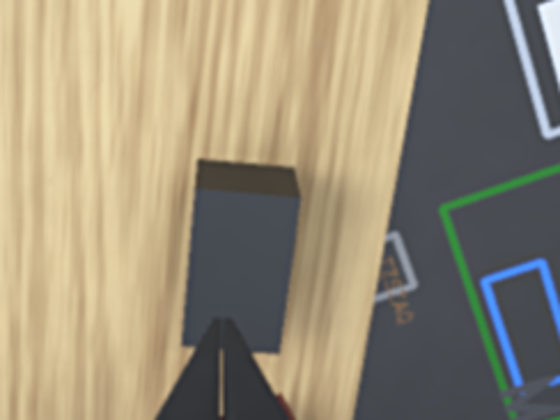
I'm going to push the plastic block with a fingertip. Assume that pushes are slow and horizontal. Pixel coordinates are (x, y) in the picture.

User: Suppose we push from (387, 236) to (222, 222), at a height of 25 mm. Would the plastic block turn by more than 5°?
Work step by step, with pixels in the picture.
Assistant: In the picture, it goes mostly left.
The center of mass is at (238, 255). Projected to the push's height, it's at (238, 269).
The push's line passes above the center of mass.
Pushing left, above the center of mass, turns it counterclockwise.
Answer: Yes
